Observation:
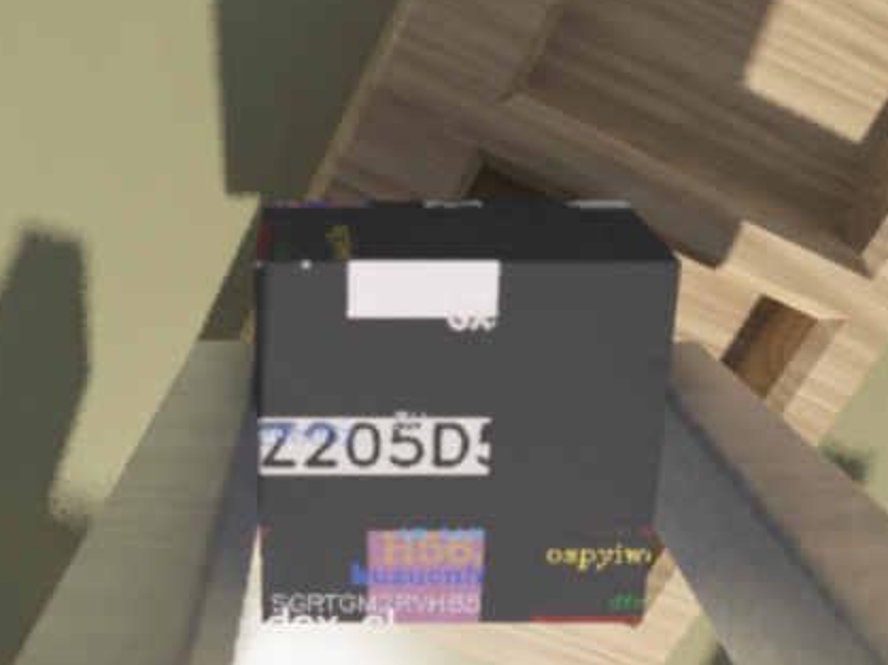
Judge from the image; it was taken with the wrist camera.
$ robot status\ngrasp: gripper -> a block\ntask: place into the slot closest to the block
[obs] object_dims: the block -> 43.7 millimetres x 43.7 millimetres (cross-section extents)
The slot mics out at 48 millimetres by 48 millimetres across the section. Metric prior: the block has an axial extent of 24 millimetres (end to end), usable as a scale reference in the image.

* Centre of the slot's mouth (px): (562, 406)
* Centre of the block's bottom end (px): (438, 366)
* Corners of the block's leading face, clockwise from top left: (264, 200), (624, 200), (596, 516), (270, 516)
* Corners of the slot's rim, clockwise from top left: (484, 167), (824, 325), (631, 613), (318, 482)
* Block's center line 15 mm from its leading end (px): (450, 417)
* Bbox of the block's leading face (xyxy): [264, 200, 624, 516]
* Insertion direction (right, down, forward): [0.03, -0.35, 0.94]
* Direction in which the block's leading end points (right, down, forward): [0.00, -0.34, 0.94]
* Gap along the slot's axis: 1.2 mm
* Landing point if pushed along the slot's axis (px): (437, 362)
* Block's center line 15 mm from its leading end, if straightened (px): (447, 420)
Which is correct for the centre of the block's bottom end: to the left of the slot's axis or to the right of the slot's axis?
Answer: Left
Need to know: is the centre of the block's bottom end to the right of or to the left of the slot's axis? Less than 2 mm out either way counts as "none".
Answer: Left
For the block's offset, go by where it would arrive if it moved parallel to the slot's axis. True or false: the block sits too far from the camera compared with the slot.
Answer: False
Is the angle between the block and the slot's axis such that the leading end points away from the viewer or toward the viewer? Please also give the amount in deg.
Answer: 1 degree away
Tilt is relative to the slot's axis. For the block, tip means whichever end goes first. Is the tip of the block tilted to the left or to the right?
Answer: The tip is tilted to the left.
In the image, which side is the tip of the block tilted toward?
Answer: Left
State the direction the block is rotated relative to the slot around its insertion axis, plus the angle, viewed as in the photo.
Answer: counterclockwise, 25°
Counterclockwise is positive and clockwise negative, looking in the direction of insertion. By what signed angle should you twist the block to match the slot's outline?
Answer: -25°
